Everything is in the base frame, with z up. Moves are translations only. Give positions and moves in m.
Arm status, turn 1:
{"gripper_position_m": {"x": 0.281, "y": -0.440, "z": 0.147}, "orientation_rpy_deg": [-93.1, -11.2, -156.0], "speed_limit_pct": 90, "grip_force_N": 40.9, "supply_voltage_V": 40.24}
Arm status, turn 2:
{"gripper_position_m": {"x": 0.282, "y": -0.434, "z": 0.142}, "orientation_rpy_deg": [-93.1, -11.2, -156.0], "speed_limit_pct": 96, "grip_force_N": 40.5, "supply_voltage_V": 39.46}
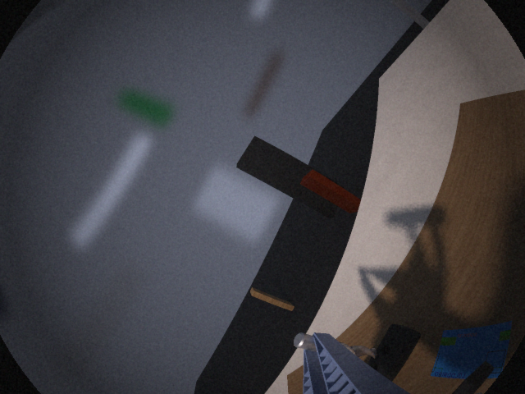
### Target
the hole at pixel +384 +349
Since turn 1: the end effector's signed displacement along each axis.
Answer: {"x": 0.001, "y": 0.006, "z": -0.005}
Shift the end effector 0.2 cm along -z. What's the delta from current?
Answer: {"x": 0.000, "y": 0.000, "z": -0.002}
